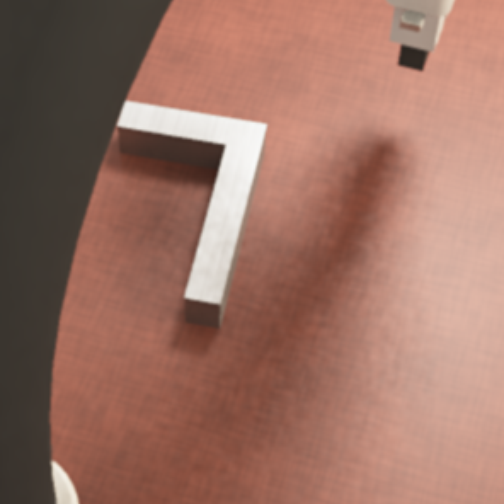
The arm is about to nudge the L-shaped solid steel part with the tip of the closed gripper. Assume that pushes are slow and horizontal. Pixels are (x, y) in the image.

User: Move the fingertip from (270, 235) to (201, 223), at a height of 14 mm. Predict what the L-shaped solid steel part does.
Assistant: It slides, and turns clockwise by about 15° (seen from above).
